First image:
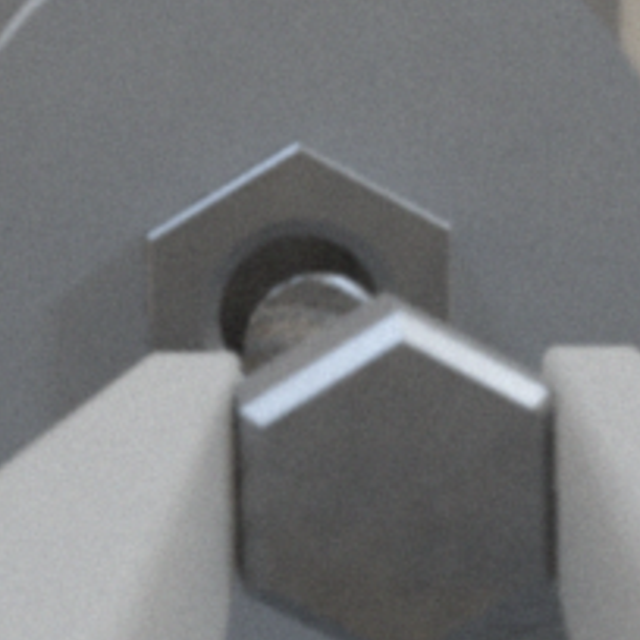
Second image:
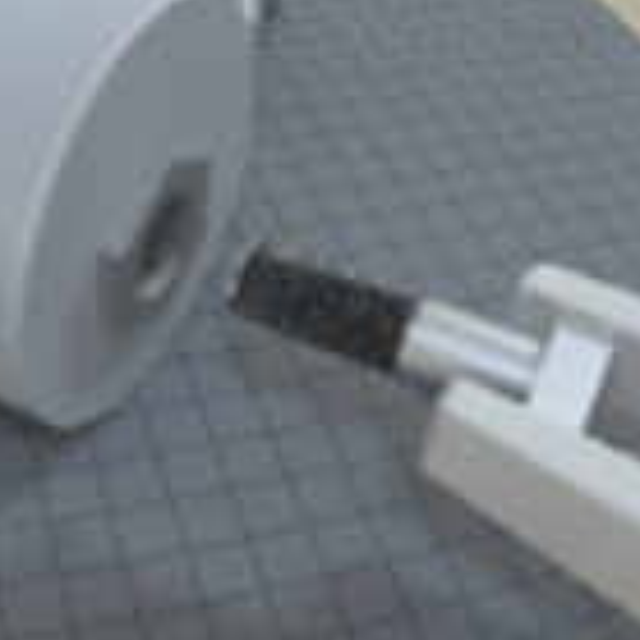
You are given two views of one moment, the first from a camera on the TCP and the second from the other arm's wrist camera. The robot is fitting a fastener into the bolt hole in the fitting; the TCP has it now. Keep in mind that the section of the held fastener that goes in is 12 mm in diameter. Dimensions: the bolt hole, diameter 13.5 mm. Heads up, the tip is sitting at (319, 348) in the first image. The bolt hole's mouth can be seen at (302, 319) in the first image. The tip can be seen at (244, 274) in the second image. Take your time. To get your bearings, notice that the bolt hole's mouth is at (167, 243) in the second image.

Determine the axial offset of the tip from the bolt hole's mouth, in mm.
12
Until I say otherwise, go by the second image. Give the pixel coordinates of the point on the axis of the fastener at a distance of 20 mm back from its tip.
(383, 328)
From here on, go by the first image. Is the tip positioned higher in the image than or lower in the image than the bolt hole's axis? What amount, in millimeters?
0 mm
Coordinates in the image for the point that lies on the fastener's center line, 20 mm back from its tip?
(348, 400)
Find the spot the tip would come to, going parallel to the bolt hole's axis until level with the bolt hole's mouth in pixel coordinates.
(304, 322)
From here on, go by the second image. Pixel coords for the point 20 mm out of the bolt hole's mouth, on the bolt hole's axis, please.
(301, 296)
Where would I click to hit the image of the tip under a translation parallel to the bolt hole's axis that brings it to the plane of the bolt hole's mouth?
(168, 244)
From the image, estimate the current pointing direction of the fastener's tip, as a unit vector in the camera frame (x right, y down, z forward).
[-0.83, -0.33, 0.44]
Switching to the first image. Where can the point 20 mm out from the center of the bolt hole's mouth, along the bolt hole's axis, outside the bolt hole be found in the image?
(327, 365)
